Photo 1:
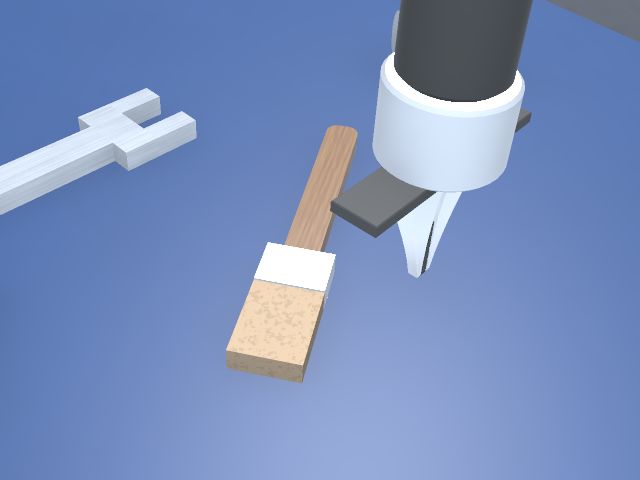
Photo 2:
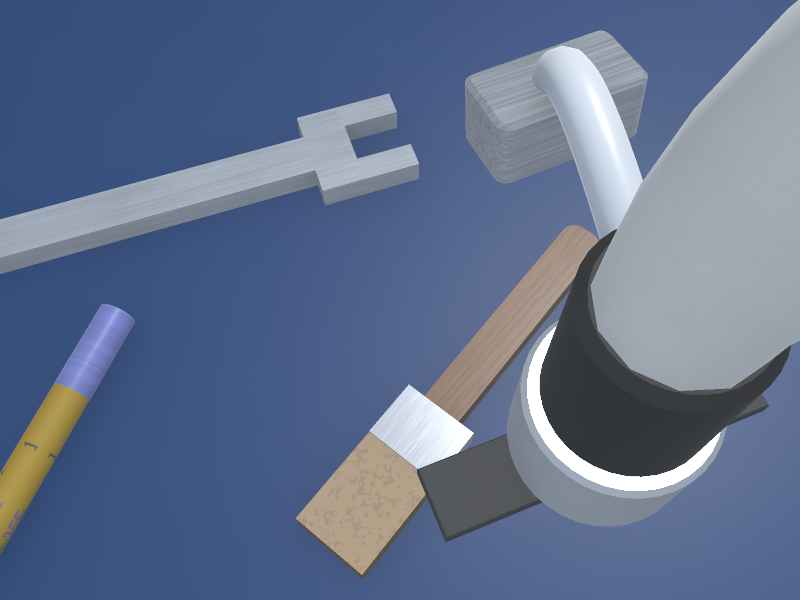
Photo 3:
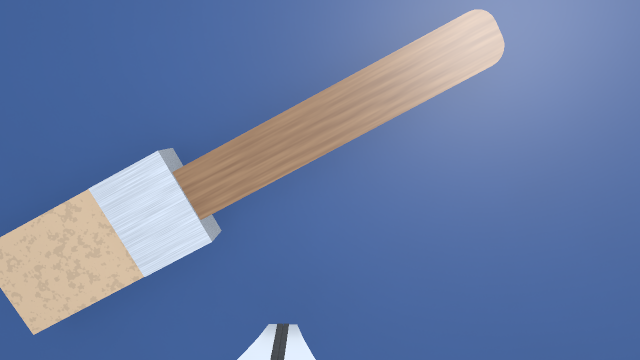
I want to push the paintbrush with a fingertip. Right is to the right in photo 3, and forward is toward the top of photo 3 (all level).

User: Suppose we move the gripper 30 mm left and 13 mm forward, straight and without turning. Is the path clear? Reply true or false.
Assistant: true

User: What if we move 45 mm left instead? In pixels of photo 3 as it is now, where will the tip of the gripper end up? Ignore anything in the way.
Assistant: (154, 330)
